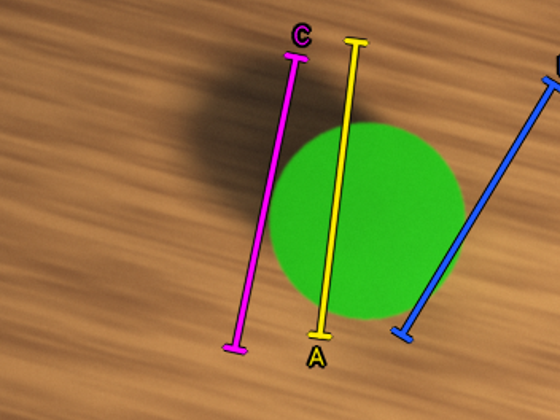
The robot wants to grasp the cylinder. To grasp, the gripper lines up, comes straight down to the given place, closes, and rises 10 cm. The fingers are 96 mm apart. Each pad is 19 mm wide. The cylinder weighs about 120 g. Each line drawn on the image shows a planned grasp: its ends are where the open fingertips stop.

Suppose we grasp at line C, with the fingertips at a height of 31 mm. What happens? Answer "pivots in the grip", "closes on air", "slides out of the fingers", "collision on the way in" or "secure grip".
slides out of the fingers
